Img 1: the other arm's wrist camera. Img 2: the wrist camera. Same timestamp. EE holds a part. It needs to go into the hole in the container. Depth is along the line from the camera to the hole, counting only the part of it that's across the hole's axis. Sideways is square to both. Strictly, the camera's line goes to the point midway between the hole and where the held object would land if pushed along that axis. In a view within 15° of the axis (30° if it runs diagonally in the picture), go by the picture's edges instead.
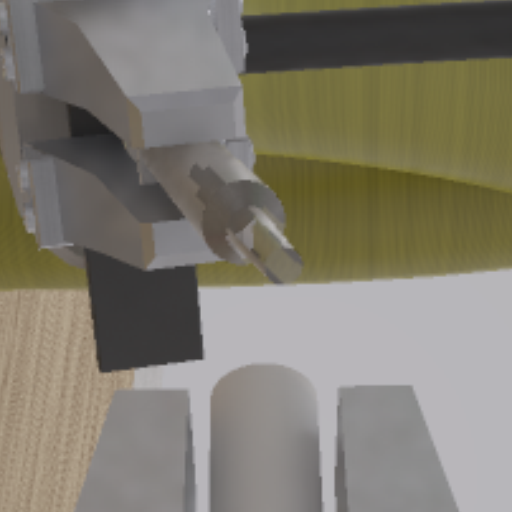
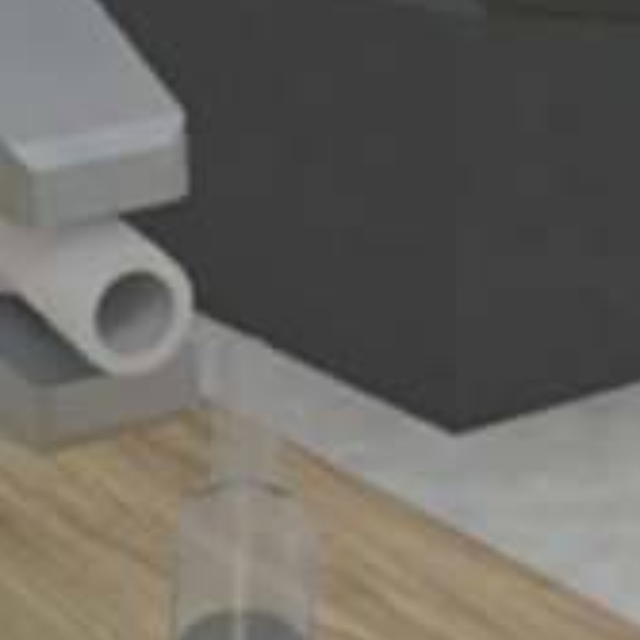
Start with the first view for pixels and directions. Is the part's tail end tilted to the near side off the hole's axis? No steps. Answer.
No

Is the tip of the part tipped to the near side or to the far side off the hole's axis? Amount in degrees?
27 degrees to the near side

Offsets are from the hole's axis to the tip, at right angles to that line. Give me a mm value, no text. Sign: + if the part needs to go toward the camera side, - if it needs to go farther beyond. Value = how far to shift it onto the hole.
-2

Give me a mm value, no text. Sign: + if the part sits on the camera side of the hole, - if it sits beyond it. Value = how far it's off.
2
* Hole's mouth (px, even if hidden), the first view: [263, 400]
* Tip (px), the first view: [283, 266]
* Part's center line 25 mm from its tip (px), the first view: [240, 219]
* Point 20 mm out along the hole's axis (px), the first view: [261, 276]
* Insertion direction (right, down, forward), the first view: [0.03, 0.77, -0.64]
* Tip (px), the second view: [246, 358]
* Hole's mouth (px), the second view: [135, 313]
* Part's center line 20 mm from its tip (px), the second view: [244, 512]
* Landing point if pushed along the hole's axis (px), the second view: [154, 282]
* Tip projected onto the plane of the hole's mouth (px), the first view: [287, 386]
